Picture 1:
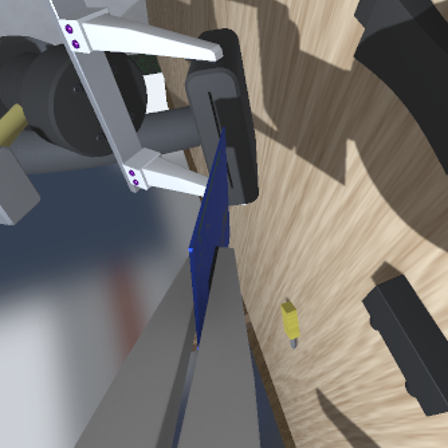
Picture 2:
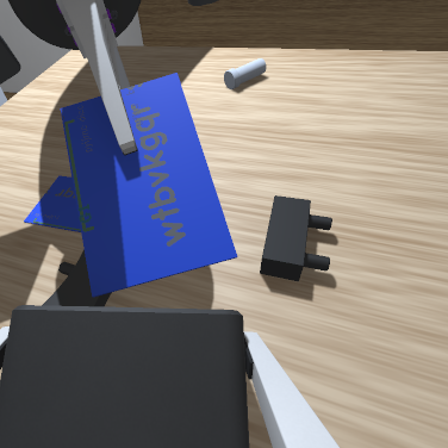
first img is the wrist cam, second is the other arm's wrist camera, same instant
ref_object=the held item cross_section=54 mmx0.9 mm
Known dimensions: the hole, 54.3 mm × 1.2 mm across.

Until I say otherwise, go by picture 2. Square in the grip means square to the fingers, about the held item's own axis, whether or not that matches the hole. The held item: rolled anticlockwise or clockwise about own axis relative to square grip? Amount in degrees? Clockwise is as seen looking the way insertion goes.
0 degrees
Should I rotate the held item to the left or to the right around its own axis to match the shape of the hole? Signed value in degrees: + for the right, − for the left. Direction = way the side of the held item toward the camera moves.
7
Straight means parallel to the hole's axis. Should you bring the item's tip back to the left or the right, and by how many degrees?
The left, 15°
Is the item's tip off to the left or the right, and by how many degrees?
The right, 15°
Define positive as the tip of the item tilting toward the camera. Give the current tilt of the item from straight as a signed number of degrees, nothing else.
2
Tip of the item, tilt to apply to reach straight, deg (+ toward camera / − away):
-2°
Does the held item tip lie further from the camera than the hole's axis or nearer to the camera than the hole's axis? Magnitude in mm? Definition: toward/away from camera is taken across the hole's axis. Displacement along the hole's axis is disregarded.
Nearer, 1.2 mm
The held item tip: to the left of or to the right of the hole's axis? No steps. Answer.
Right
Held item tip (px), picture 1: (226, 183)
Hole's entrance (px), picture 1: (221, 144)
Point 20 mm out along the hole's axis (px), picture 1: (219, 172)
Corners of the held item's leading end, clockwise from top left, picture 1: (223, 129), (225, 129), (230, 232), (228, 232)
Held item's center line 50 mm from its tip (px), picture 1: (215, 251)
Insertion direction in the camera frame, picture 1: [-0.02, -0.57, 0.82]
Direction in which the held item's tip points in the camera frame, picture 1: [0.02, -0.34, 0.94]
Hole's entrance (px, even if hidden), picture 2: (123, 309)
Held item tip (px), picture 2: (164, 277)
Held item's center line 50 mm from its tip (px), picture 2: (135, 159)
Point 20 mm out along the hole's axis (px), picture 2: (127, 254)
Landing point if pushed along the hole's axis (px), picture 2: (163, 310)
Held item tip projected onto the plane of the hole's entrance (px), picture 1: (227, 167)
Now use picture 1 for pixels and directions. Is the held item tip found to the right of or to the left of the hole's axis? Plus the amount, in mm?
Right, 3.3 mm
